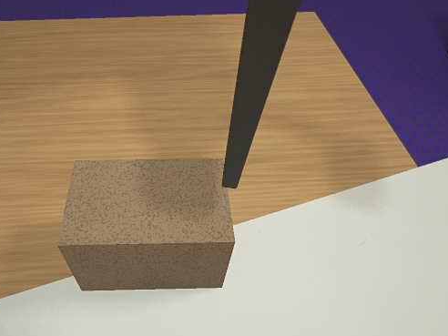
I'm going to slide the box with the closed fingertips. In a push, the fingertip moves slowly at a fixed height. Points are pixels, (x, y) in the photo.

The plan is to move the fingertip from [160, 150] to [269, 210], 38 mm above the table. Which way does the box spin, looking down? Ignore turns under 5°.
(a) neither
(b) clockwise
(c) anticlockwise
b
